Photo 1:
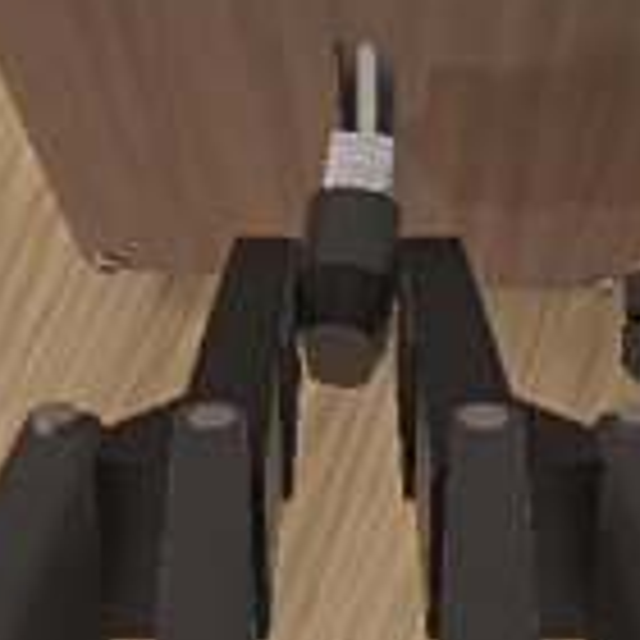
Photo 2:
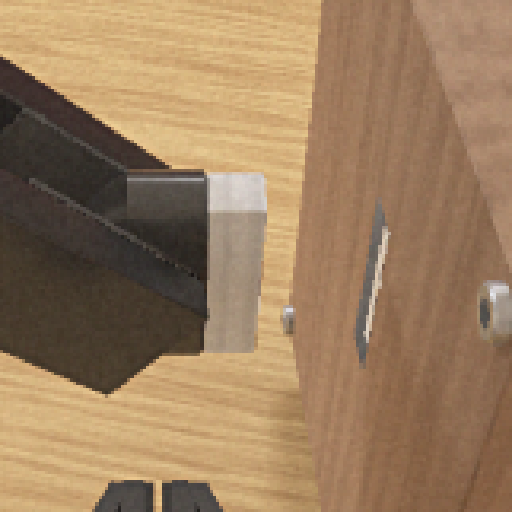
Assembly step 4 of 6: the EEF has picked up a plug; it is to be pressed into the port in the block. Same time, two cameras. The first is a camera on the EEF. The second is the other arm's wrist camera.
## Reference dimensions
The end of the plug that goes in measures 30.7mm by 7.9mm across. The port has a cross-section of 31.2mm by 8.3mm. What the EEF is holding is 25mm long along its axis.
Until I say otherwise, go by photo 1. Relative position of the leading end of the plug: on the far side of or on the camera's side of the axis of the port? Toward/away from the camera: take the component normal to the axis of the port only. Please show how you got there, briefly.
Photo 1: leading end at (362, 187), port at (367, 98)
Photo 2: leading end at (259, 267), port at (370, 287)
Let g be the gap along the axis, d the offset away from photo 1's camera, and s the offset to the right in photo 1
s ≈ 0.0 mm
In photo 1 it looks 12.1 mm out along the axis: 0.86 g + 0.51 d = 12.1
In photo 2 it looks -3.8 mm across the axis (down is positive): 0.65 d + 0.76 s = -3.8
Solving: g = 17.5 mm, d = -5.8 mm
Answer: Camera's side
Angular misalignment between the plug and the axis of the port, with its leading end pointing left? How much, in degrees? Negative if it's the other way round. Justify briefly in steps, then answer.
Leading end at (362, 187)
20 mm back along its center line: (343, 322)
If it were straight, that would be at (354, 323)
The difference has a component of 11.0 px left
At about 7.64 px/mm, that's 11.0 / 7.64 = 1.4 mm
Its rear end leans asin(1.4 / 20) = 4° that way, so its leading end points right
Answer: -4
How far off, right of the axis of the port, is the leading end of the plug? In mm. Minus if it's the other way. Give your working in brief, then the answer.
Leading end at (362, 187), port at (367, 98)
Gap along the axis ≈ 17.6 mm
Pushed straight in, it lands at (368, 78)
Its miss has a component of 0.2 px right
Scale that way ≈ 6.88 px/mm
Offset = 0.2 / 6.88 = 0.0 mm
Answer: 0.0
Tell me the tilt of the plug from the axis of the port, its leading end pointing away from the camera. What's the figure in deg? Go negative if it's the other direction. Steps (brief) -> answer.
If it were straight, the plug would be seen about 63° from end-on
It's seen about 63° from end-on
Its rear end leans 63 - 63 = 0°
Answer: 0
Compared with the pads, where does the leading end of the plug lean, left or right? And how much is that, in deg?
7° right
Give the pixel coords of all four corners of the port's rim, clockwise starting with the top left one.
(336, 39), (396, 42), (393, 150), (341, 148)
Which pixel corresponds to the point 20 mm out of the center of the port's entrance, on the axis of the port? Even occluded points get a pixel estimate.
(360, 221)
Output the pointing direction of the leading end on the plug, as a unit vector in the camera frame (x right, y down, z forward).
[0.13, -0.86, 0.49]
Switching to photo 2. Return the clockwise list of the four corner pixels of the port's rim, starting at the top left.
(378, 194), (389, 233), (362, 372), (354, 333)
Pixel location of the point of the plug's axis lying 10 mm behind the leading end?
(191, 266)
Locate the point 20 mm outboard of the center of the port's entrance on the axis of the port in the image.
(241, 293)
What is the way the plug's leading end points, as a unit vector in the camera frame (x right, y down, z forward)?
[1.00, 0.00, 0.03]
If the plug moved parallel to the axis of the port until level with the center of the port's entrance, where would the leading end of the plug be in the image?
(375, 261)
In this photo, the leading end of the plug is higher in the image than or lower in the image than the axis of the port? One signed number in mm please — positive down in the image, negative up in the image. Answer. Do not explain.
-3.8
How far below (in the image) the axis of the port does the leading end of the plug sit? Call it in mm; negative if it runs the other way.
-3.8
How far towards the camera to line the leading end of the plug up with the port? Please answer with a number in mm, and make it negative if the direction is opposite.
-4.4
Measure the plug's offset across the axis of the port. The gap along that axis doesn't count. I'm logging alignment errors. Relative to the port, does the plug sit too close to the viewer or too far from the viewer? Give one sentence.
It sits too close to the viewer.
